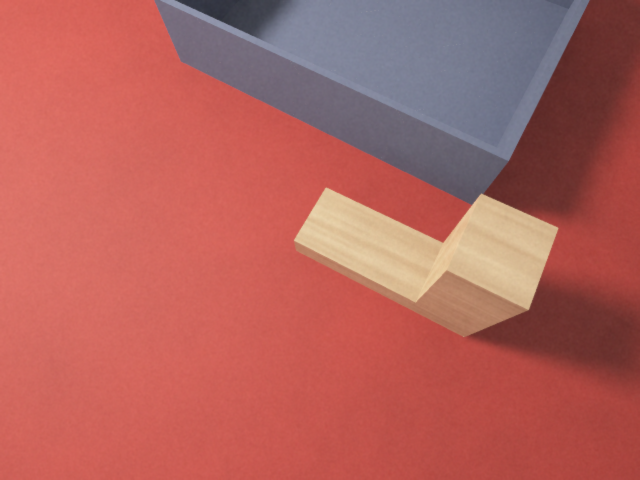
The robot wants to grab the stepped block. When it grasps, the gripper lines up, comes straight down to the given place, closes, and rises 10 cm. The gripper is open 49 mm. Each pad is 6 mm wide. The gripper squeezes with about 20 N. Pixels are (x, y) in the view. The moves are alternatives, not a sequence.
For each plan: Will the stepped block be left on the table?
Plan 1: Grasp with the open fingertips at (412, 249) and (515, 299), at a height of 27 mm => No.
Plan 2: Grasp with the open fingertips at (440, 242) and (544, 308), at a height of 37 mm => No.
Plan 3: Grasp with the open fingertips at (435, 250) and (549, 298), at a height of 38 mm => No.
